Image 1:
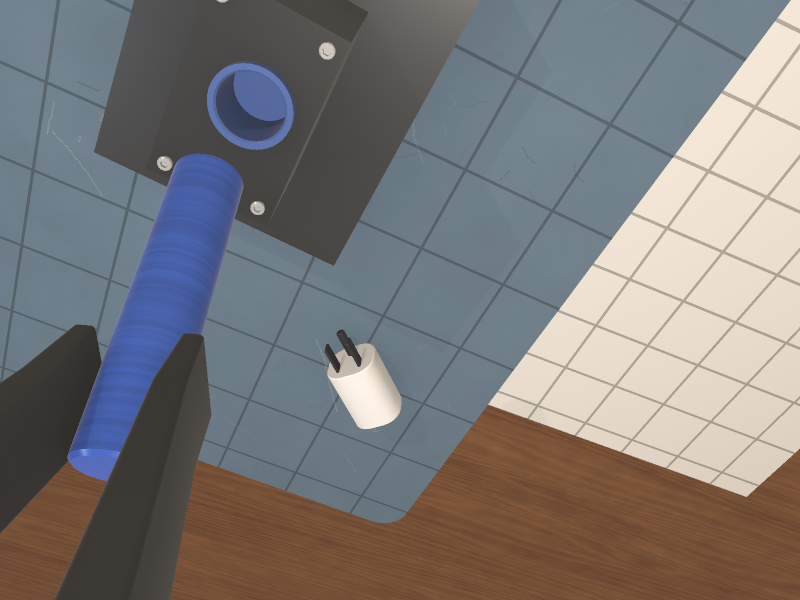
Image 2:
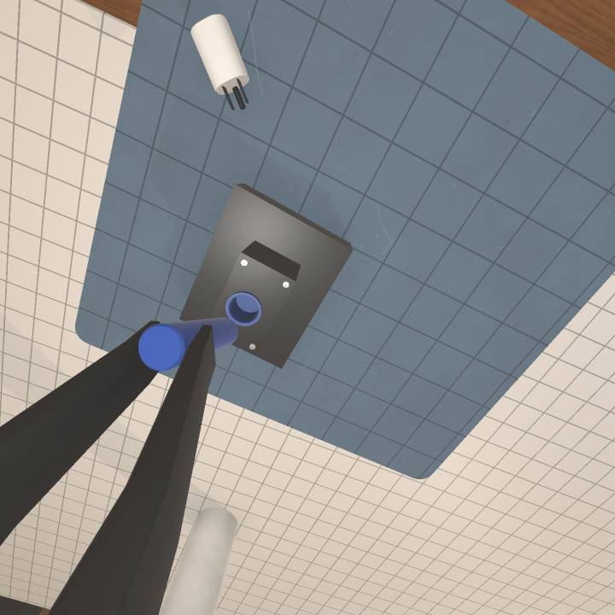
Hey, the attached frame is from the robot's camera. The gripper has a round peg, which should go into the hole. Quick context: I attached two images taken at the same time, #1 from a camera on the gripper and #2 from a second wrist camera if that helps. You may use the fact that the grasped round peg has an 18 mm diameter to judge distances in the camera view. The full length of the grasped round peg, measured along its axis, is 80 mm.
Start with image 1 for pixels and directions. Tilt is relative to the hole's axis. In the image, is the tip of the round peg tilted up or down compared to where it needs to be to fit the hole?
up
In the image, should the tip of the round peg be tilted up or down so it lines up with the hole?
down
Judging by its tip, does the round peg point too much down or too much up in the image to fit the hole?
up
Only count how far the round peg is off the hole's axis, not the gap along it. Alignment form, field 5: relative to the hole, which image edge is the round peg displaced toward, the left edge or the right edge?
Right edge
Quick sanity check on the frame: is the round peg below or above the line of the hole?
Below
